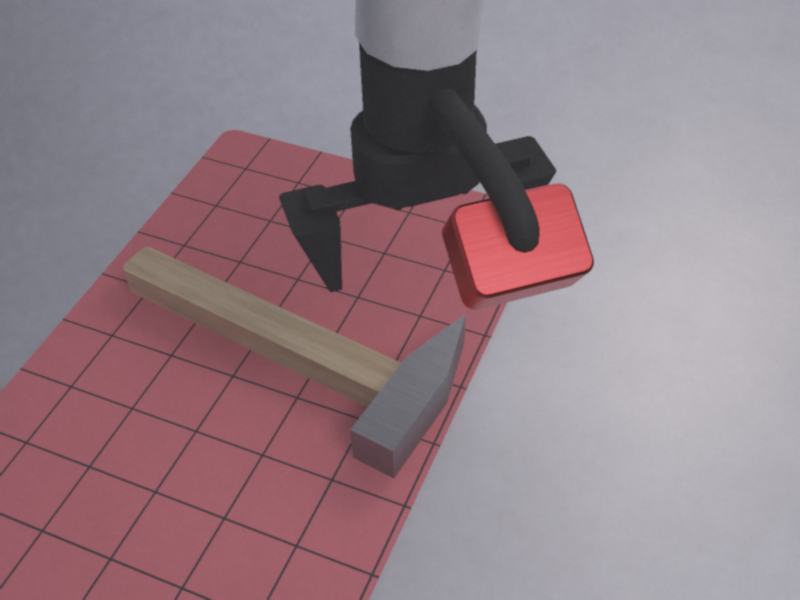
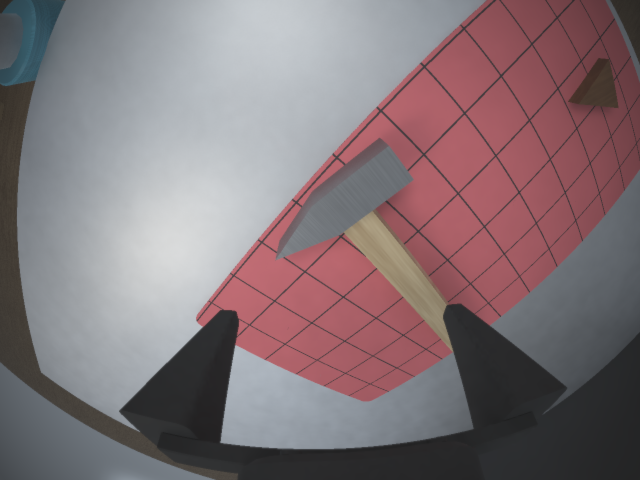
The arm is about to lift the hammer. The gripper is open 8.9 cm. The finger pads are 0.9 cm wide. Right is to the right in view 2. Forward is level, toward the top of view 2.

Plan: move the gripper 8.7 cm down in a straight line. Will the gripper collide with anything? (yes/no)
no
